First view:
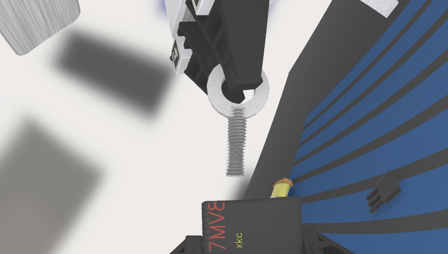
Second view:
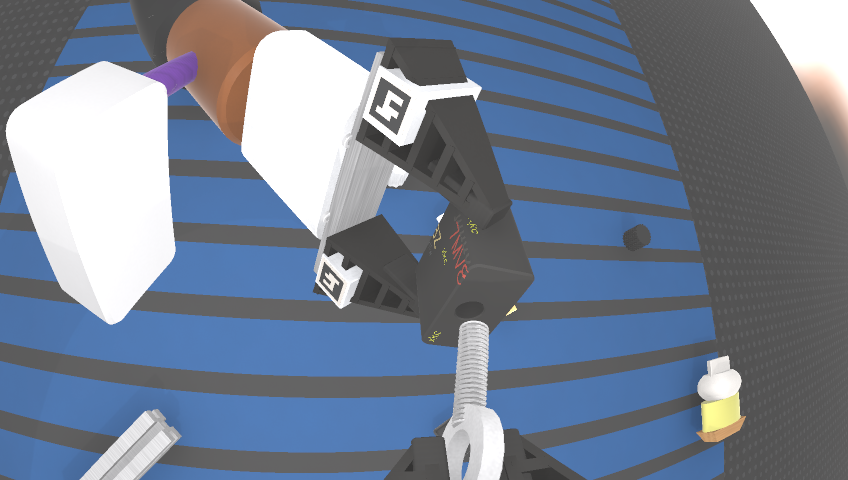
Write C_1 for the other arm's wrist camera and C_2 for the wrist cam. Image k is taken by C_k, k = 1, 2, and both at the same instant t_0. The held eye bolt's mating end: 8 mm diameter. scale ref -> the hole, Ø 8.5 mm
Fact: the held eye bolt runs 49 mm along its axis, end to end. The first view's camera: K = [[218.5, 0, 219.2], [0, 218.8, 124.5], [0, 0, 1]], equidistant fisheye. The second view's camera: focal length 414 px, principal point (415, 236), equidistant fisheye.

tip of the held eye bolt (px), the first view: (235, 176)
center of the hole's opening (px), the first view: (248, 200)
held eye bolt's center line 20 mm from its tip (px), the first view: (237, 126)
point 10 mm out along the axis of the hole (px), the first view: (247, 176)
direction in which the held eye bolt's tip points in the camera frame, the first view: [-0.04, 0.99, -0.14]
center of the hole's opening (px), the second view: (469, 311)
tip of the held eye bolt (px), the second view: (474, 328)
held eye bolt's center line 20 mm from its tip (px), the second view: (470, 397)
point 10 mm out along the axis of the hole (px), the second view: (475, 340)
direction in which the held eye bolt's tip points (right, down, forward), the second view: [0.12, -0.69, 0.71]
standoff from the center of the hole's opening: 10 mm
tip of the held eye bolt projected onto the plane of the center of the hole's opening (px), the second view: (468, 298)
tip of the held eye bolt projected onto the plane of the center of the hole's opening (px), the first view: (236, 201)
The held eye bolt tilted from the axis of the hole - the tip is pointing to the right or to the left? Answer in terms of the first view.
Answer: left
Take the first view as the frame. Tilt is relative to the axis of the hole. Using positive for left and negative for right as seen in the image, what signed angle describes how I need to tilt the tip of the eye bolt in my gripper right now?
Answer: -5°
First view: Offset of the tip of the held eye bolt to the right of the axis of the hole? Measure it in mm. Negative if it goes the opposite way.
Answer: -5
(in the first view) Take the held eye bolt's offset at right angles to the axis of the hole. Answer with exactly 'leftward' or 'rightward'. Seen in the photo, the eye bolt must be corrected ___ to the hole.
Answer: rightward
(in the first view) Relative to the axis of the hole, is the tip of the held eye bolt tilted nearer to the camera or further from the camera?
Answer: further
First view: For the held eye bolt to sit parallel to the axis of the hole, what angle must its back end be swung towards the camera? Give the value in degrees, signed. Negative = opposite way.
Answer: -10
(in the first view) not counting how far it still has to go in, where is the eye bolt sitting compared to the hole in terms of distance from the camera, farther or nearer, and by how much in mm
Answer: nearer, 3 mm
